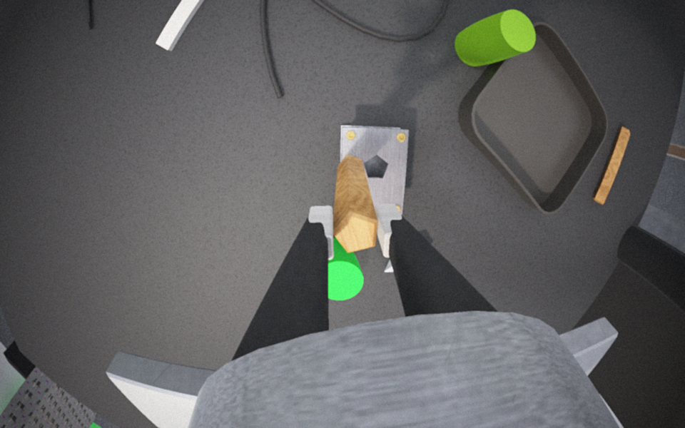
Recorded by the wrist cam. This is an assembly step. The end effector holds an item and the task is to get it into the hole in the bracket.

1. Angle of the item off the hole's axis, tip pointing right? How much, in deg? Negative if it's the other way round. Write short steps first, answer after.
Tip at (350, 165)
50 mm back along its center line: (352, 189)
If it were straight, that would be at (357, 183)
The difference has a component of 4.3 px left
At about 1.97 px/mm, that's 4.3 / 1.97 = 2.2 mm
Its back end leans asin(2.2 / 50) = 3° that way, so its tip points right
Answer: 3
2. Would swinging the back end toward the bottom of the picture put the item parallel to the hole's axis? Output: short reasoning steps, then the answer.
Tip at (350, 165)
50 mm back along its center line: (352, 189)
If it were straight, that would be at (357, 183)
The difference has a component of 5.8 px toward the bottom of the picture
At about 1.91 px/mm, that's 5.8 / 1.91 = 3.0 mm
Its back end leans asin(3.0 / 50) = 3° that way, so its tip points toward the top of the picture
Answer: no
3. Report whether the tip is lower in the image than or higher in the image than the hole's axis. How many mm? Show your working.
Tip at (350, 165), hole at (376, 167)
Gap along the axis ≈ 0.7 mm
Pushed straight in, it lands at (350, 165)
Its miss has a component of 2.1 px toward the top of the picture
Scale that way ≈ 1.43 px/mm
Offset = 2.1 / 1.43 = 1.5 mm
Answer: higher, 1.5 mm
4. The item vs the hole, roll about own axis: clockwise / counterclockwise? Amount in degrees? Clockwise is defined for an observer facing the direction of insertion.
counterclockwise, 17°
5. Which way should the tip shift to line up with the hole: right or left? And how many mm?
right, 17.5 mm
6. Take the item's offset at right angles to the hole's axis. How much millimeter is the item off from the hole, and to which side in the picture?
17.5 mm to the left
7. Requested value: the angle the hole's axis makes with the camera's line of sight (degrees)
14°
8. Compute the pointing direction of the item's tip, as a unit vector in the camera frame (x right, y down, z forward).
[-0.01, -0.40, 0.92]
